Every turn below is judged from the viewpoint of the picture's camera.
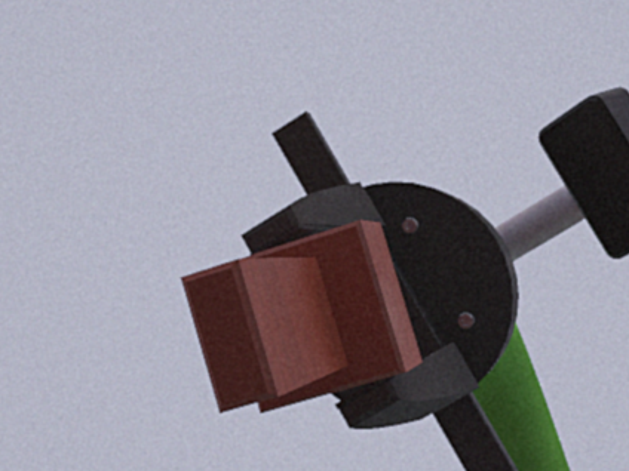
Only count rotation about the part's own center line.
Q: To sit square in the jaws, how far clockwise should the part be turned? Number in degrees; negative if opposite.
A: -13
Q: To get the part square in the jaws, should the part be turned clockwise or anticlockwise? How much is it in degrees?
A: 13 deg anticlockwise
